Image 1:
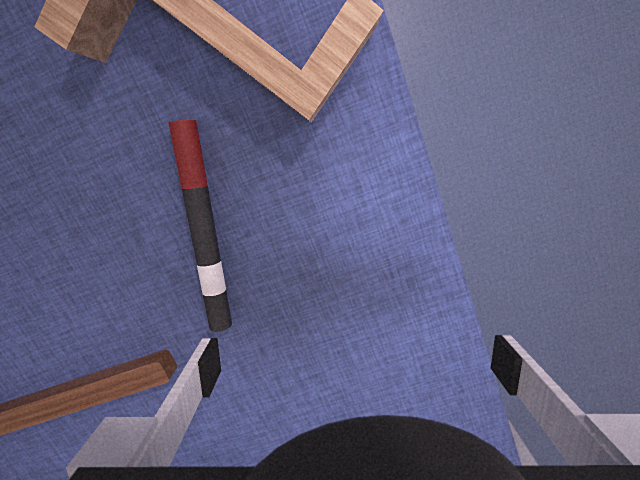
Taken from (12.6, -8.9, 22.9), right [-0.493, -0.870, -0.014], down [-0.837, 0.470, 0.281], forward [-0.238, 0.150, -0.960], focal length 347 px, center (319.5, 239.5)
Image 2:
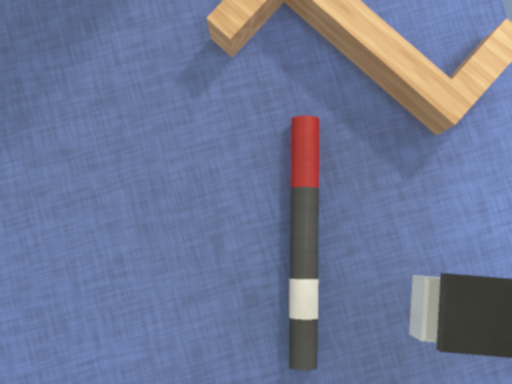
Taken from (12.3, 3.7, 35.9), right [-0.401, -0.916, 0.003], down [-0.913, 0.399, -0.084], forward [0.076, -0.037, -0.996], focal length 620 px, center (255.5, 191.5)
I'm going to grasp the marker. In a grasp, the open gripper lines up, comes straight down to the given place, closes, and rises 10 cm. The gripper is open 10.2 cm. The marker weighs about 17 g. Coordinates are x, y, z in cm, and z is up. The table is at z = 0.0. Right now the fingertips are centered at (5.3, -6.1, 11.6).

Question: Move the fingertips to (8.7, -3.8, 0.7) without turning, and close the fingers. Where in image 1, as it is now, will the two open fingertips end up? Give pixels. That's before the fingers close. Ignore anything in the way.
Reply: (209, 231) and (363, 229)

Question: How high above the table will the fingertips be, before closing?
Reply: 0.7 cm

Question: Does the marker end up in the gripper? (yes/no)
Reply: no
